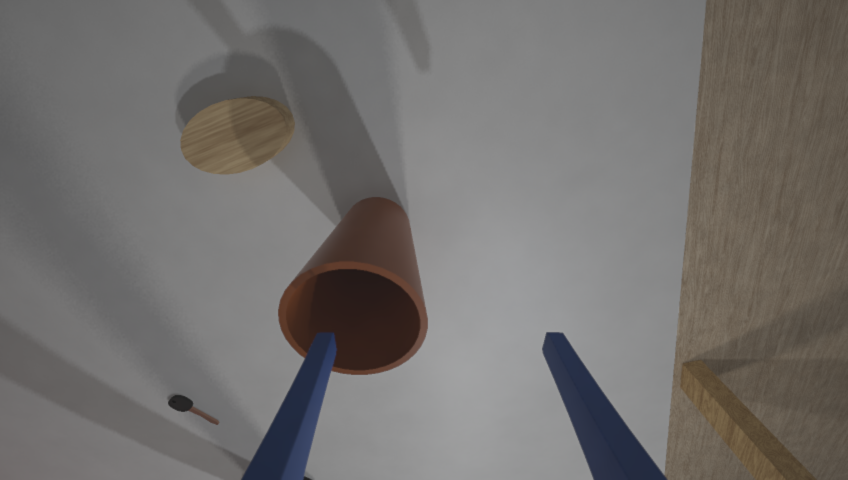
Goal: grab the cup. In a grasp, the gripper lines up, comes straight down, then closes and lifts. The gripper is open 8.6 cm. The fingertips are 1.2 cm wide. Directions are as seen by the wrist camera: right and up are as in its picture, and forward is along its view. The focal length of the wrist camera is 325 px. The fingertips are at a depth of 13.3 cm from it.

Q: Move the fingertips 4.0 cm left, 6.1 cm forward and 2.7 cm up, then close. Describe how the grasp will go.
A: It's held firmly, and lifts cleanly.
